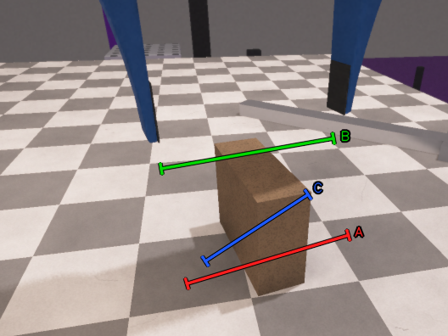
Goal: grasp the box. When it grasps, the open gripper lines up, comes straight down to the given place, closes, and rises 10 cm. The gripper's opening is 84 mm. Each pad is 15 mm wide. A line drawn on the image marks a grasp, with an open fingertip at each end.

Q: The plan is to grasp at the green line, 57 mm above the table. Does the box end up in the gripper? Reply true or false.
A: false
